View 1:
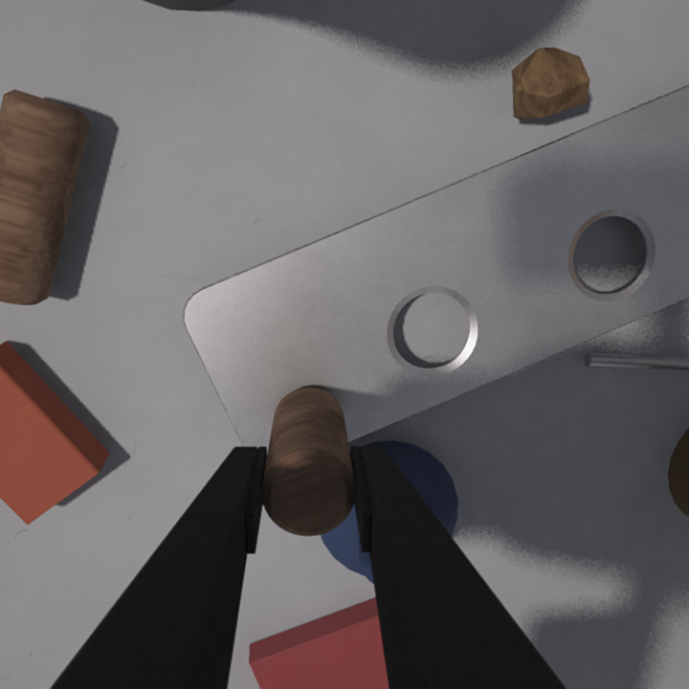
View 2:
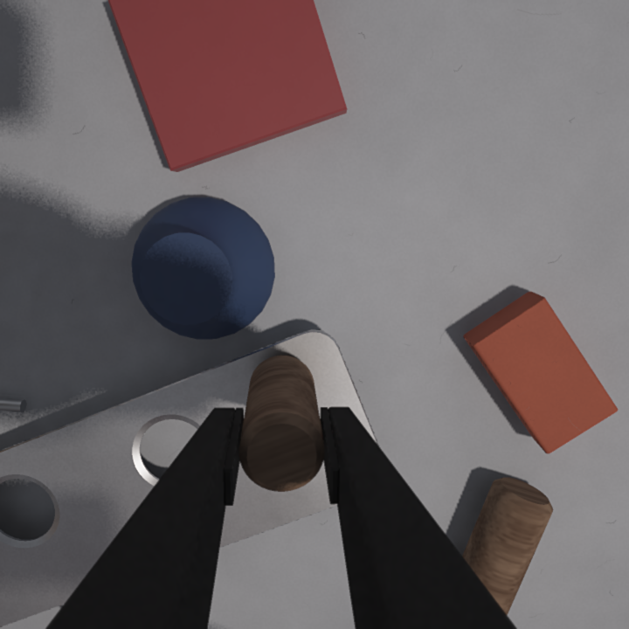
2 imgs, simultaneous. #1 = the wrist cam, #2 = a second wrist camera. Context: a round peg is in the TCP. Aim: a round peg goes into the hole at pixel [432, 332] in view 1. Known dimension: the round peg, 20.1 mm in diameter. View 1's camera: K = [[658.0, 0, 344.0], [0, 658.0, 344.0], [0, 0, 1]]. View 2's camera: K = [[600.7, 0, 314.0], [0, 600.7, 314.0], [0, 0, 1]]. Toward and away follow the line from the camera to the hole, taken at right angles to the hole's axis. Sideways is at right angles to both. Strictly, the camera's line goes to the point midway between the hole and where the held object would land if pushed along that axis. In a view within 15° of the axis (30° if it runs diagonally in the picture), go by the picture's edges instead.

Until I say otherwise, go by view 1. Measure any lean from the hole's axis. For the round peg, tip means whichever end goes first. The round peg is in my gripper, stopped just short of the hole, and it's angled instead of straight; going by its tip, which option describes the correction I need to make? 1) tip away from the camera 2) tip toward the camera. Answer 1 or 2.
2

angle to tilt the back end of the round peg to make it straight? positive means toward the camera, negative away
-3°

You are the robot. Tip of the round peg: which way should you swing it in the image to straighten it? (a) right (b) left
b

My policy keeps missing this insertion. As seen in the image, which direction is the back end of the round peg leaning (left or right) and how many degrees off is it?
Left, 3 degrees

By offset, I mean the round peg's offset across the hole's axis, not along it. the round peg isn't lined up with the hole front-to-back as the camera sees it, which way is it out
back, away from the camera

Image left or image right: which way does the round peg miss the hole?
Image left

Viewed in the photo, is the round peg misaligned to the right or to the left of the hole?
Left
